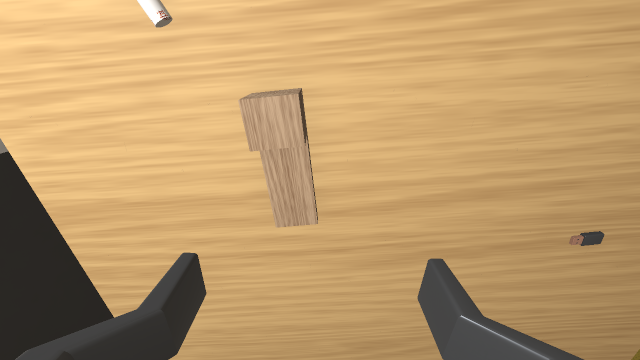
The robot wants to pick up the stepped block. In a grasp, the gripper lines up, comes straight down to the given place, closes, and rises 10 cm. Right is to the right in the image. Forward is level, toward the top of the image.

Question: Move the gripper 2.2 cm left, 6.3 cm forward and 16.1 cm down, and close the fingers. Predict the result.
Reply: It slips out as the fingers close.
